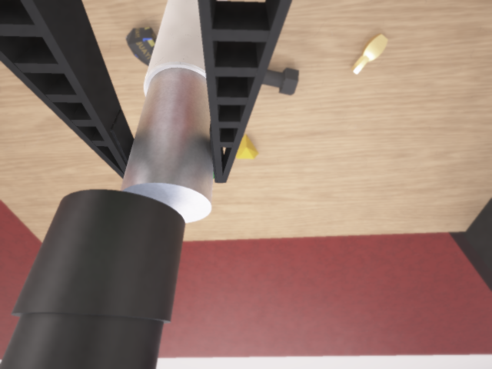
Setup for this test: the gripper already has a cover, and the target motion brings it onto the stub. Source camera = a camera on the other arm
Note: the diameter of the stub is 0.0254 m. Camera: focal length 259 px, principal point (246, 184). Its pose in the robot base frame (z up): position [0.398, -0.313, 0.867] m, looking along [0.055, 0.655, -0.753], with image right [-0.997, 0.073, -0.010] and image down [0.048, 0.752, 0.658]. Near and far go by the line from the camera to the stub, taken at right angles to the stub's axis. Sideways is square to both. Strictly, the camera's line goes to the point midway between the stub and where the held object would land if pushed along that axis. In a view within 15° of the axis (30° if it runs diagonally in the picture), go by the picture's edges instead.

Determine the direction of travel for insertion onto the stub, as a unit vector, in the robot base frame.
[0.00, -0.31, -0.95]
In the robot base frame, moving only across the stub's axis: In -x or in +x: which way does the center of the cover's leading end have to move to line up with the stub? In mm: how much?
-x, 9.5 mm
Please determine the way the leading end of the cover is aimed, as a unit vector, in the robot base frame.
[-0.03, -0.30, -0.95]
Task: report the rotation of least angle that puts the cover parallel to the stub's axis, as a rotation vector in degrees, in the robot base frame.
[0, -2, 1]
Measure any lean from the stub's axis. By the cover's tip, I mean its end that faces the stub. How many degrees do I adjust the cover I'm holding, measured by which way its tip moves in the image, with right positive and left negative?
-2°
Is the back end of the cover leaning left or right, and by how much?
Left, 2°
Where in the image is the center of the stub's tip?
(166, 205)
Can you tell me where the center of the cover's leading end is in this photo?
(127, 217)
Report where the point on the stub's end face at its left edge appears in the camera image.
(118, 198)
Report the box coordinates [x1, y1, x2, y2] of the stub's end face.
[118, 183, 211, 223]
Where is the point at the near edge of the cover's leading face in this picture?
(128, 191)
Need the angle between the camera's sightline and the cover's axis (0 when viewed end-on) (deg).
69°
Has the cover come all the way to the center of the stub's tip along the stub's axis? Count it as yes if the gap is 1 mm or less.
No
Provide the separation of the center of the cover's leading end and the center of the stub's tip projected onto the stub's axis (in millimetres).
4.1 mm
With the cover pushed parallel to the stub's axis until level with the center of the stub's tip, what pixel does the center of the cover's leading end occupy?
(130, 203)
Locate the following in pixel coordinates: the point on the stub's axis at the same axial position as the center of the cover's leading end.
(164, 219)
